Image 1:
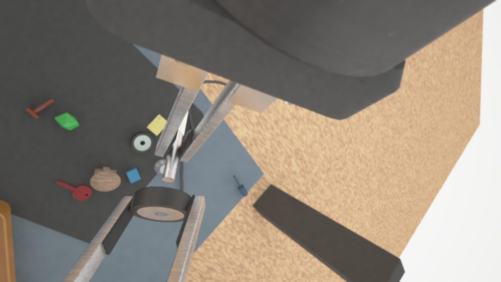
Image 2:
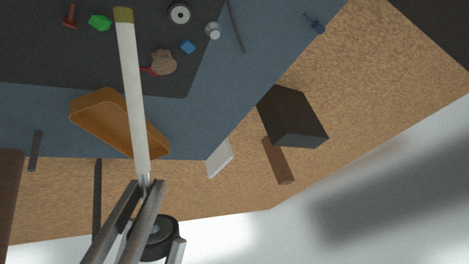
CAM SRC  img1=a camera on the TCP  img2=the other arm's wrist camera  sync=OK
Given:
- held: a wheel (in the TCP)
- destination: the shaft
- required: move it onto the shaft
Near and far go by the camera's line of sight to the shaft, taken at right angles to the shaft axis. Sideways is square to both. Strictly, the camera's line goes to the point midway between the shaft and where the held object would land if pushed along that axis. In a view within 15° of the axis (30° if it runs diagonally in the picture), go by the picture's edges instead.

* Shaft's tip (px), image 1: (168, 179)
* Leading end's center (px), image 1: (164, 197)
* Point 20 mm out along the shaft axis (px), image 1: (162, 209)
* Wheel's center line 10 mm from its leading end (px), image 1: (161, 212)
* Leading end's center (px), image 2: (153, 229)
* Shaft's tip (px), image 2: (149, 219)
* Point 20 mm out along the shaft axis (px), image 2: (152, 242)
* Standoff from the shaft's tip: 11.0 mm
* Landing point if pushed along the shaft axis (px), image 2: (151, 216)
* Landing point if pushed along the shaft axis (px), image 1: (167, 181)

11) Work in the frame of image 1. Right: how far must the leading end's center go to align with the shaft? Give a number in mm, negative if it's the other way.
0.1

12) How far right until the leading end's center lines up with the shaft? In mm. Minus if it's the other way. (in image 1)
0.1
